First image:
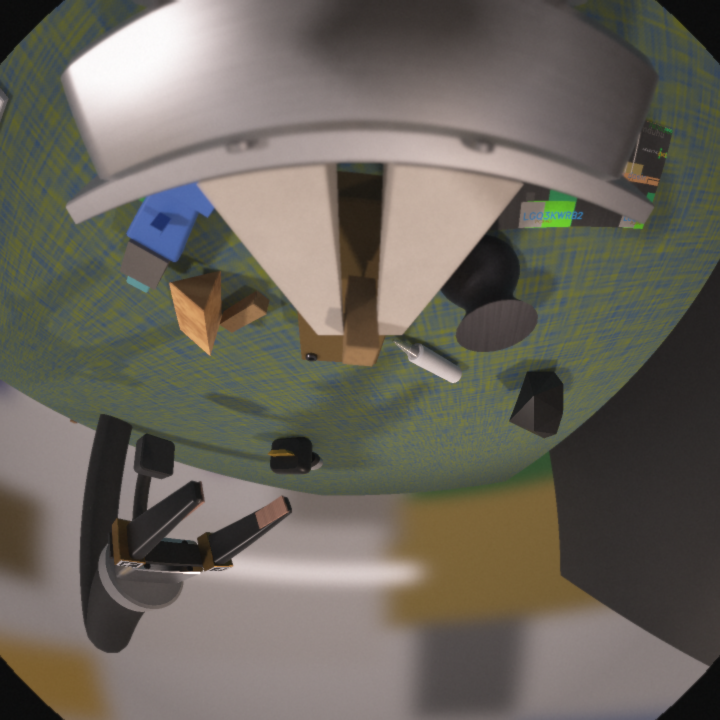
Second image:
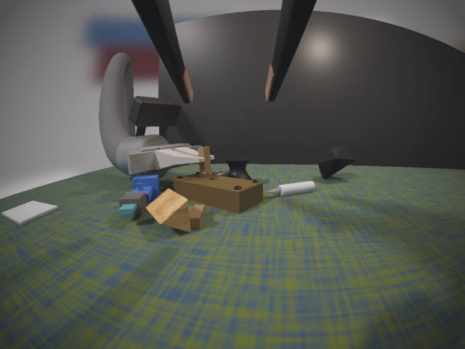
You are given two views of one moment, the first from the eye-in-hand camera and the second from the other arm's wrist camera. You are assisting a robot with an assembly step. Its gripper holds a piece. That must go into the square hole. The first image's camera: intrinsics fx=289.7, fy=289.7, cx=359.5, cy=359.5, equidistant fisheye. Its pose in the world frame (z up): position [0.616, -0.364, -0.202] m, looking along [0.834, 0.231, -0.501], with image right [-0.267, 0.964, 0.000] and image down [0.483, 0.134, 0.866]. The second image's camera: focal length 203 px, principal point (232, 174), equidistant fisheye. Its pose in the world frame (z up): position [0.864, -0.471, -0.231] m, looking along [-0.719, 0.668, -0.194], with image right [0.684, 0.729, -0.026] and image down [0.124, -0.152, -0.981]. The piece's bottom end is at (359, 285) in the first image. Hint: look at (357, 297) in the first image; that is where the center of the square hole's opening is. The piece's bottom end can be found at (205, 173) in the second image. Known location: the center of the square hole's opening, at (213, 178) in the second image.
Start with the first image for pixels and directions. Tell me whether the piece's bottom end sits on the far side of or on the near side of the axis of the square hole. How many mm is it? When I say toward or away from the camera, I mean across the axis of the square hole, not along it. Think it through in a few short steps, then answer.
The first image: tip at (359, 285), square hole at (357, 297)
The second image: tip at (205, 173), square hole at (213, 178)
Let g be the gap along the axis, d the offset away from the first image's camera, and s the offset to the right in the first image
s ≈ 0.9 mm
In the first image it looks -4.0 mm out along the axis: 0.74 g + 0.68 d = -4.0
In the second image it looks 6.1 mm out along the axis: 0.98 g - 0.13 d + 0.17 s = 6.1
Solving: g = 4.6 mm, d = -10.9 mm
So: near side, 10.9 mm

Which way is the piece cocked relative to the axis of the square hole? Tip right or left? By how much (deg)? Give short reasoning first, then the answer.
Tip at (359, 285)
20 mm back along its center line: (360, 331)
If it were straight, that would be at (359, 333)
The difference has a component of 0.2 px right
At about 3.35 px/mm, that's 0.2 / 3.35 = 0.1 mm
Its back end leans asin(0.1 / 20) = 0° that way
So: 0°

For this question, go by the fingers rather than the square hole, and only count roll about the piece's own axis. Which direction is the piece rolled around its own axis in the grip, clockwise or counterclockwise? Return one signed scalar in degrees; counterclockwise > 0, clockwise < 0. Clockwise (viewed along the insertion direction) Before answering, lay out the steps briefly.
Across its tip, its midline runs from (348, 284) to (371, 287)
Square in the fingers, that would run from (347, 285) to (371, 285)
So it's rolled about 10° clockwise
So: -10

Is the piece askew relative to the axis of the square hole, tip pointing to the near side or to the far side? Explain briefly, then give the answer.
Tip at (359, 285)
20 mm back along its center line: (360, 331)
If it were straight, that would be at (359, 333)
The difference has a component of 1.9 px to the near side
At about 1.94 px/mm, that's 1.9 / 1.94 = 1.0 mm
Its back end leans asin(1.0 / 20) = 3° that way, so its tip points to the far side
So: far side
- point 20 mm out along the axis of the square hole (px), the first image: (357, 340)
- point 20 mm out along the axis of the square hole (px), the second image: (212, 160)
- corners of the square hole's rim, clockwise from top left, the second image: (207, 179), (213, 177), (219, 178), (213, 180)
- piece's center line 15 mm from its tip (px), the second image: (204, 159)
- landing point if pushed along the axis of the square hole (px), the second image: (205, 177)
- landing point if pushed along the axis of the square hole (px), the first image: (359, 276)

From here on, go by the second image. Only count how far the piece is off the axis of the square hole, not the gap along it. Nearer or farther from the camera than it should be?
farther

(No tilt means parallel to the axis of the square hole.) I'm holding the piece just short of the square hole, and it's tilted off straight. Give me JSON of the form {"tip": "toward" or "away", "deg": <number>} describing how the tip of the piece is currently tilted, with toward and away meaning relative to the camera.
{"tip": "toward", "deg": 2}
